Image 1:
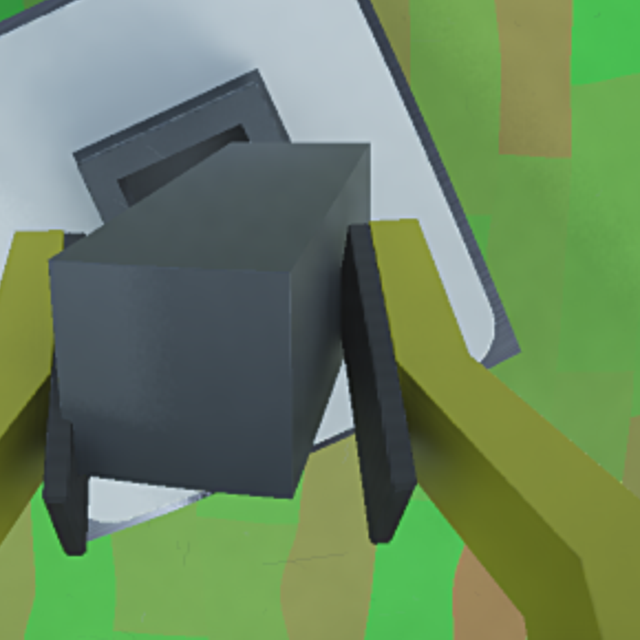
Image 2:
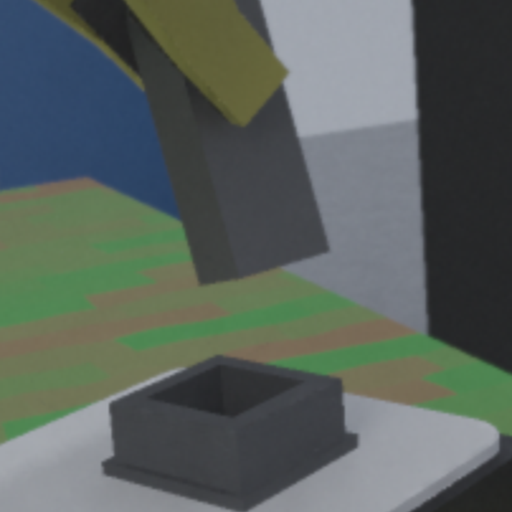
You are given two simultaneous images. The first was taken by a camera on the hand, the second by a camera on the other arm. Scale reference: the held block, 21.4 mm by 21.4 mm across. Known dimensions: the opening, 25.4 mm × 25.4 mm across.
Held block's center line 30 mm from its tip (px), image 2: (225, 131)

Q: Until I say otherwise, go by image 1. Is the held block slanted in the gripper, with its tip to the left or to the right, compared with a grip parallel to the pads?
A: Right

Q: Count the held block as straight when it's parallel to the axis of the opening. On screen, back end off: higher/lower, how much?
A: Lower, 5°
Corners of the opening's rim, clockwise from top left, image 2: (145, 397), (220, 364), (306, 381), (232, 417)
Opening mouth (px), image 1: (207, 213)

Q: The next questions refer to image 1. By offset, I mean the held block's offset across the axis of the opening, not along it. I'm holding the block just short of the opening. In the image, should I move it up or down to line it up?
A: down

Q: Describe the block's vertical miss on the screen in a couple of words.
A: Too far up

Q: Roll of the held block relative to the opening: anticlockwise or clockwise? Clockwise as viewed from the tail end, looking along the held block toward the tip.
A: Clockwise

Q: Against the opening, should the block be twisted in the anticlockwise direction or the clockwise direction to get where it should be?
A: anticlockwise
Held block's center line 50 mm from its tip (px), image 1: (216, 323)
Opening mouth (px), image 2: (226, 389)
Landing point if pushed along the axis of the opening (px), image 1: (284, 187)
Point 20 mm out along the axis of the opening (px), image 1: (208, 232)
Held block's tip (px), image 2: (264, 269)

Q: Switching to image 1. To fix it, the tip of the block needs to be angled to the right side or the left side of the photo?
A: It needs to be angled to the left side.
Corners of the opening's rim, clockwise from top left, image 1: (116, 180), (241, 123), (298, 246), (174, 302)
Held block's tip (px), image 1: (301, 211)
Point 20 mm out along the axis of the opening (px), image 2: (218, 302)
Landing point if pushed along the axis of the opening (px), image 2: (274, 402)

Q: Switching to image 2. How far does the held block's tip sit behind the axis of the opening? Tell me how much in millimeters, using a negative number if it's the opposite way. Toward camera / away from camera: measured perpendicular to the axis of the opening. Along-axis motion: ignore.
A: -10.9

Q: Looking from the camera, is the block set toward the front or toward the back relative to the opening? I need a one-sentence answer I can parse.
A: It is set toward the front.
